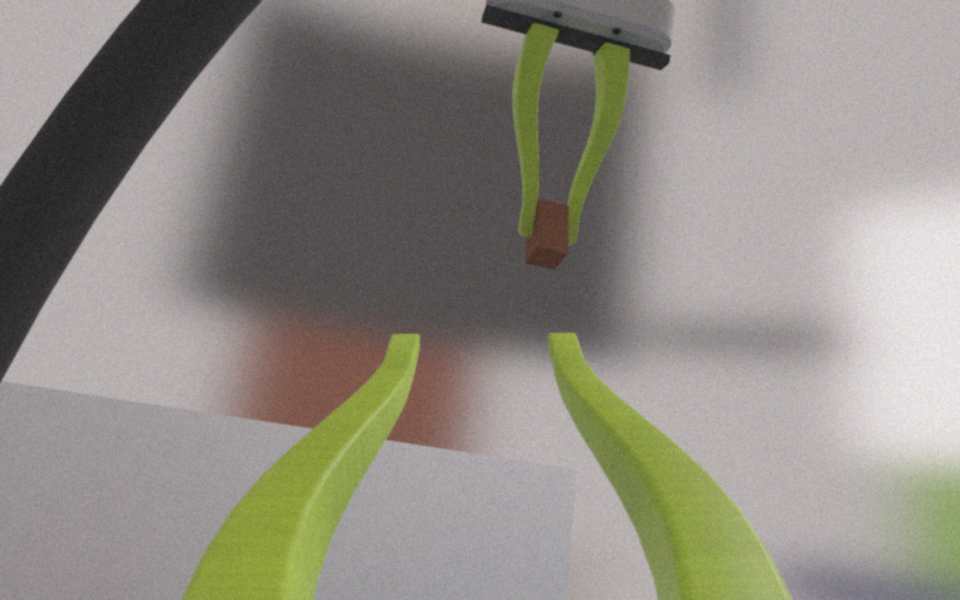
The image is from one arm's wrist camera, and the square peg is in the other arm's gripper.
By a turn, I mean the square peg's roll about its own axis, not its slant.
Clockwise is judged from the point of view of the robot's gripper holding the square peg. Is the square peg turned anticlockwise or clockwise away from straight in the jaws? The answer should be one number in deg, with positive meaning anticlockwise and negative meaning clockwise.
3

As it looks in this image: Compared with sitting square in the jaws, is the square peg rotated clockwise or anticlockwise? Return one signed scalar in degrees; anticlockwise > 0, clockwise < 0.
-3

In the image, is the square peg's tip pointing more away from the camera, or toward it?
toward

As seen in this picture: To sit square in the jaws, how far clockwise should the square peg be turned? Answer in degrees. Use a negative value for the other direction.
-3
